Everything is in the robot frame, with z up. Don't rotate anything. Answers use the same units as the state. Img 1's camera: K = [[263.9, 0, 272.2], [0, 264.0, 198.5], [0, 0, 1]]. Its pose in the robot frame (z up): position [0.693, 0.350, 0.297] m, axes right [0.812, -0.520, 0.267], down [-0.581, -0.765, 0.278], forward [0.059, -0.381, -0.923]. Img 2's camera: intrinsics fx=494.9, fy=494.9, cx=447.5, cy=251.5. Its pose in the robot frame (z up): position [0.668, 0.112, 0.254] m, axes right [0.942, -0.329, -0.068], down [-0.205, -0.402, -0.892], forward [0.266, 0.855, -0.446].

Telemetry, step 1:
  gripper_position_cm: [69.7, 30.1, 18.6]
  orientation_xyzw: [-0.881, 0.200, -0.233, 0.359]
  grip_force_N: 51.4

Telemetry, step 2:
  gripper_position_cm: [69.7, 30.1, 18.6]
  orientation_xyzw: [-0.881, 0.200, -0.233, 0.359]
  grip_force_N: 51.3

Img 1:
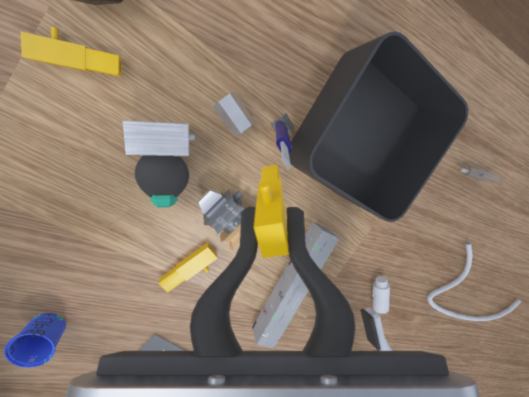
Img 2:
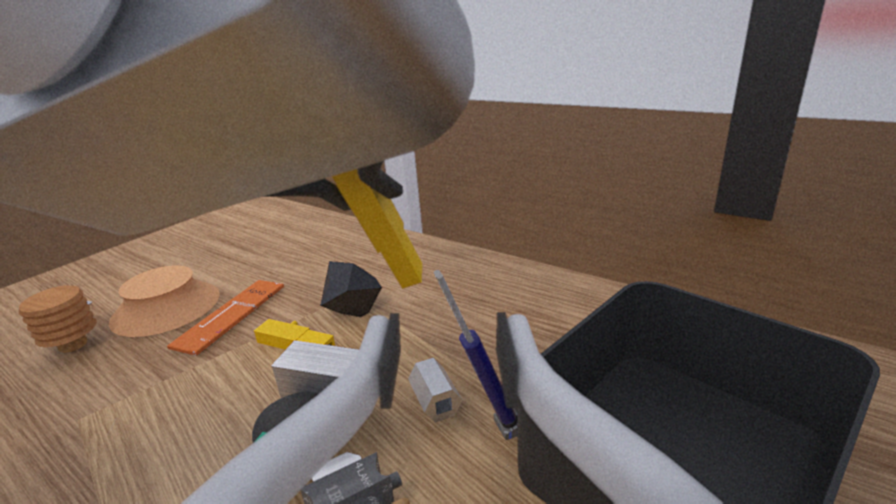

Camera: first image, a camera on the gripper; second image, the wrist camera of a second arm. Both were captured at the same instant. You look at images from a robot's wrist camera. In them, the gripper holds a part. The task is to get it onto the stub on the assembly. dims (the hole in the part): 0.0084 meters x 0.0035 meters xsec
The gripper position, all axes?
[69.7, 30.1, 18.6]
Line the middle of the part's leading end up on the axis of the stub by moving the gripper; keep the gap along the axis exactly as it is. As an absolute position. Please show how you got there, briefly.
Now at [69.7, 30.1, 18.6]
Move by [1.0, 0.0, 0.3]
x: 69.7 + 1.0 = 70.7
y: 30.1 + 0.0 = 30.1
z: 18.6 + 0.3 = 18.9
So: [70.7, 30.1, 18.9]
